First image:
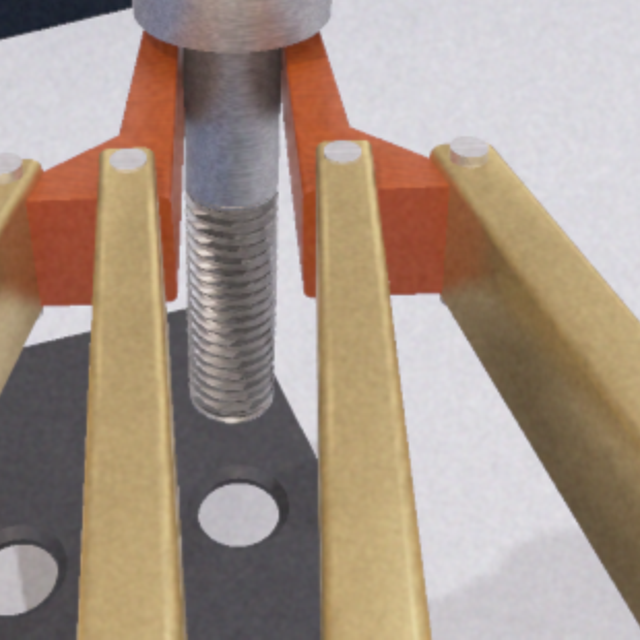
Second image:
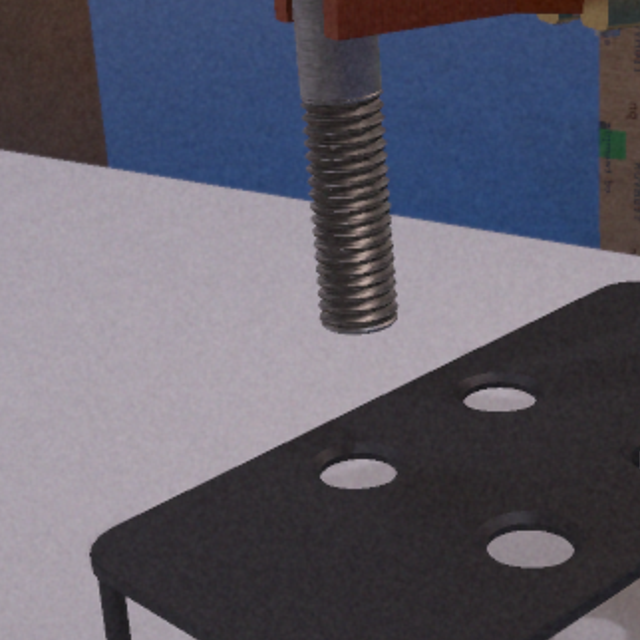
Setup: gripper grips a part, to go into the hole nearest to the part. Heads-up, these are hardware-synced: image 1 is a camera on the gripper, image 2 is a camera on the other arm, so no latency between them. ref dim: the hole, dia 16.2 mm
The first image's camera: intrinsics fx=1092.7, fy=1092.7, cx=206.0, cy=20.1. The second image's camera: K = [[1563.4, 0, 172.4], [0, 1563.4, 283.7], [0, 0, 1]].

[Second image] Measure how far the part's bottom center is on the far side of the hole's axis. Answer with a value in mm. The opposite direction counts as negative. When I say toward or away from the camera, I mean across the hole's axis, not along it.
+0.8
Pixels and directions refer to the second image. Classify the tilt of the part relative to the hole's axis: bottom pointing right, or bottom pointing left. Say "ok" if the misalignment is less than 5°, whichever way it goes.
ok
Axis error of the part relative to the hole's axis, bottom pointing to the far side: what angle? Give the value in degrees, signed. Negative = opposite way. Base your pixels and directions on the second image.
-1.9
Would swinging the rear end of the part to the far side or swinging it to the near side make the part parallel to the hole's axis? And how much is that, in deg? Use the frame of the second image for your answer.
1.9° to the near side
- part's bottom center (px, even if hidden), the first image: (231,393)
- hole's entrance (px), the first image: (238,505)
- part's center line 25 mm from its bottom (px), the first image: (231,285)
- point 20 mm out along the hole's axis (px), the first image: (234,431)
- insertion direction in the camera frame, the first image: [0.04, 0.90, 0.43]
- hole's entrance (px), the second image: (357,464)
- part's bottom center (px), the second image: (359,321)
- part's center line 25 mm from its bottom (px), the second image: (349,201)
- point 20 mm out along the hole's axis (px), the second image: (351,377)
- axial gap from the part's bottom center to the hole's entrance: 31.9 mm
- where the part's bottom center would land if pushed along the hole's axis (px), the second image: (368,462)
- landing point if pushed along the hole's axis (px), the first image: (236,515)
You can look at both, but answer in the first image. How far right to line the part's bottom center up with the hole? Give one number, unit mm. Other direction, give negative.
+0.3
